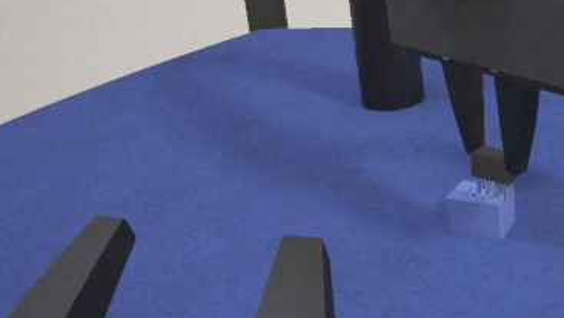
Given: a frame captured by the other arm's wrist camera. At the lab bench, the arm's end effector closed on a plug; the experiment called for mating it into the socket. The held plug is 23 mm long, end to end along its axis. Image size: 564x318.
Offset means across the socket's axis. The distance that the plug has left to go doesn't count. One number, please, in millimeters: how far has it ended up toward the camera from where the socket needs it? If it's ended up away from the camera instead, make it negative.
+20.7 mm

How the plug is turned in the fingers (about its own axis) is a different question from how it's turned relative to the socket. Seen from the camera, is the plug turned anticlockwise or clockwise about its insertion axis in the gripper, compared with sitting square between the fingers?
Anticlockwise

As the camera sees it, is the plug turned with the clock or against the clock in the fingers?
against

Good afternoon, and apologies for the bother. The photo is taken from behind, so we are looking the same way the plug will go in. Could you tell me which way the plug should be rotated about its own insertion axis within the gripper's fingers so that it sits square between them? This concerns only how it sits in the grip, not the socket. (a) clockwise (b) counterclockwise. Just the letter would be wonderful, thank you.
a

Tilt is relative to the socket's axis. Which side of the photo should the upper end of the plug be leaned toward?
The left.

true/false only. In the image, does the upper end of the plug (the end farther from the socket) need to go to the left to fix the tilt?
true

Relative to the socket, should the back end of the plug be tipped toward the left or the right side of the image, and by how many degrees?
Toward the left side, 5 degrees

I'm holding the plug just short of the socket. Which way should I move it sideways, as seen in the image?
Left.

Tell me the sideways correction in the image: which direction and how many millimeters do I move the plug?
Left, 7.5 mm

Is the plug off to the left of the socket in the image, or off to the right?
It's off to the right.
